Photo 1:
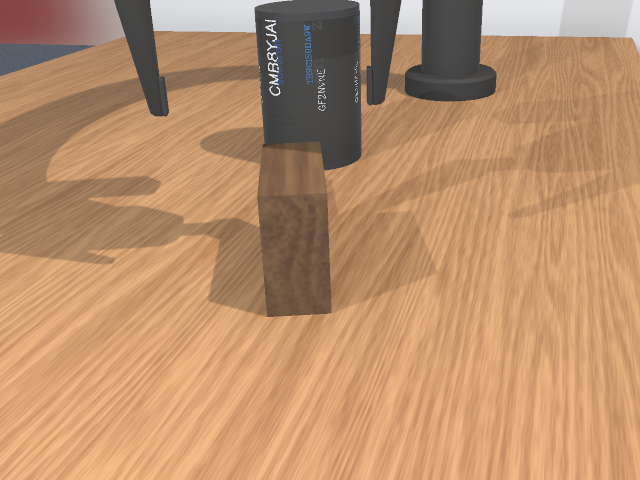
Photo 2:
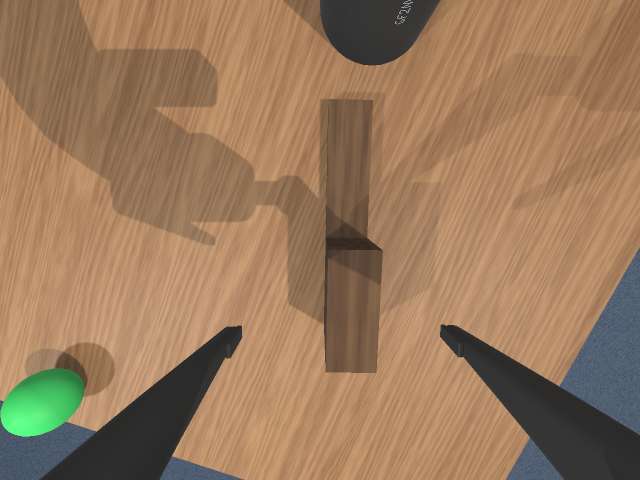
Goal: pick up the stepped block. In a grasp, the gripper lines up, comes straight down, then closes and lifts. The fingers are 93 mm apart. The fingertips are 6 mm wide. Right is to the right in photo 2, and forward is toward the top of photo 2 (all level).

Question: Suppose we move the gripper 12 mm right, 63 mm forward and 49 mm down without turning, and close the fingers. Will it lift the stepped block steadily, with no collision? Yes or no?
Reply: No

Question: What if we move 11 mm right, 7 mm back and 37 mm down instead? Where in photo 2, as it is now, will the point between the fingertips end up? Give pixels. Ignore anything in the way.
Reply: [354, 312]

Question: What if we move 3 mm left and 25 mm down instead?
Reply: [332, 309]
